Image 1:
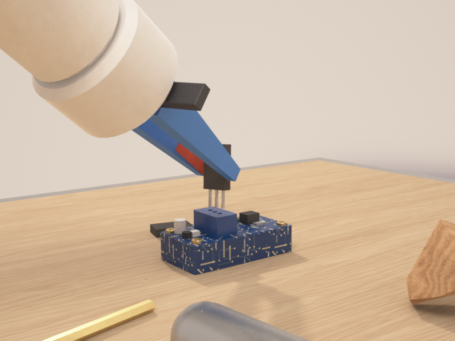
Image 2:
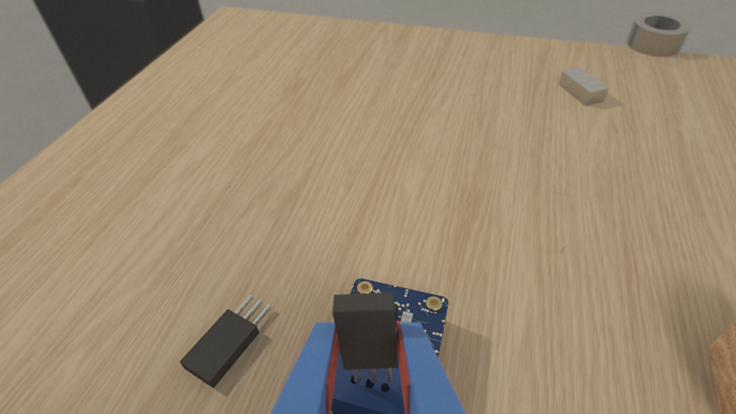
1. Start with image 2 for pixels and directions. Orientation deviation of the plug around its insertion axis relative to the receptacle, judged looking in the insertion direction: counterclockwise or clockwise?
counterclockwise

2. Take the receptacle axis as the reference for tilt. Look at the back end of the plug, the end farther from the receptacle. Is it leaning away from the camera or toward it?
Away

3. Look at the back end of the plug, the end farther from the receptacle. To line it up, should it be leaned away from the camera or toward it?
Toward it

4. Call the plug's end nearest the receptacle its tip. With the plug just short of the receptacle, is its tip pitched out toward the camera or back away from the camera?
Out toward the camera

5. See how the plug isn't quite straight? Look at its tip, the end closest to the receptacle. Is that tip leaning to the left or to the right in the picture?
Right

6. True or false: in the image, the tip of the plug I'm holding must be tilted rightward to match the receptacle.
False

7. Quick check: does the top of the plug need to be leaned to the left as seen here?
No.

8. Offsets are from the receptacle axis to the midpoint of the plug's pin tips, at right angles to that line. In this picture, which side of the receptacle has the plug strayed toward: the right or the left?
It has strayed toward the right.
